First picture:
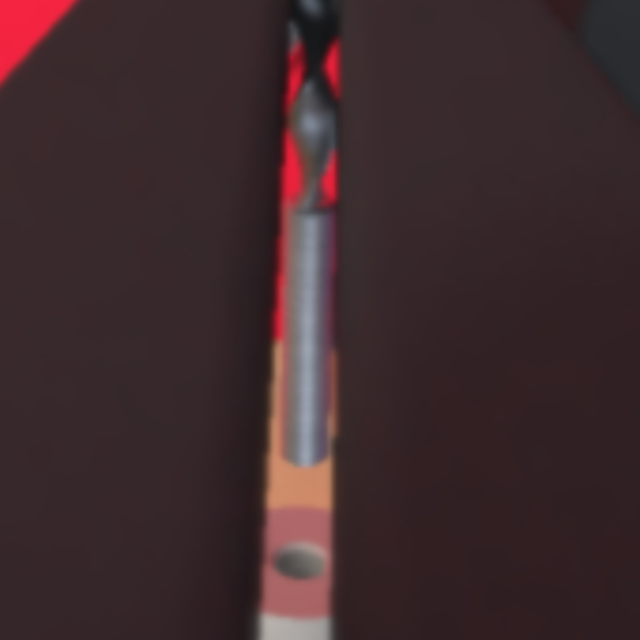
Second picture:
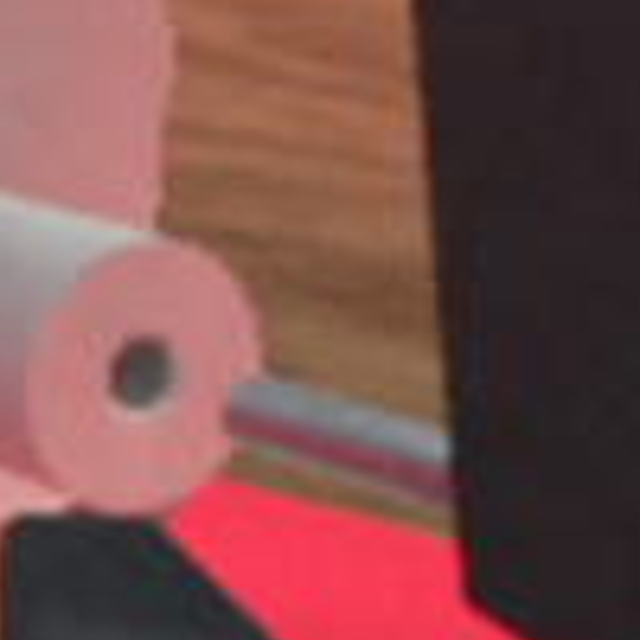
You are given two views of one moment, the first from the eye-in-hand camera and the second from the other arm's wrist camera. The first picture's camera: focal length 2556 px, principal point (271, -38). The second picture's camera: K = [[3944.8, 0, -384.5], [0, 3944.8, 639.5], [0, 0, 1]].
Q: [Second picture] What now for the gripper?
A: It's lined up and straight, so slide it straight in.
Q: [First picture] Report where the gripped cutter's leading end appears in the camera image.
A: (304, 456)
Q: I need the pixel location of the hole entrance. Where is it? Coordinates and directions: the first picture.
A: (300, 560)
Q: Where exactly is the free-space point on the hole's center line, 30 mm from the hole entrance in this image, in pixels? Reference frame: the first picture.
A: (310, 229)
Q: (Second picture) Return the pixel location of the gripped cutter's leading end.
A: (247, 409)
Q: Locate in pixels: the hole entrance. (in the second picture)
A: (143, 376)
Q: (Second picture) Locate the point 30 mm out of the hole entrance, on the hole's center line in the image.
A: (490, 487)
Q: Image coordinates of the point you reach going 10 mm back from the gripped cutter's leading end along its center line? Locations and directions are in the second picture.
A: (362, 446)
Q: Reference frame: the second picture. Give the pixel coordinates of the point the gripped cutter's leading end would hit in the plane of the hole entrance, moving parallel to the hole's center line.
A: (143, 376)
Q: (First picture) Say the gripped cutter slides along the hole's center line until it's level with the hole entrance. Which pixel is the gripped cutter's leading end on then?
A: (301, 560)
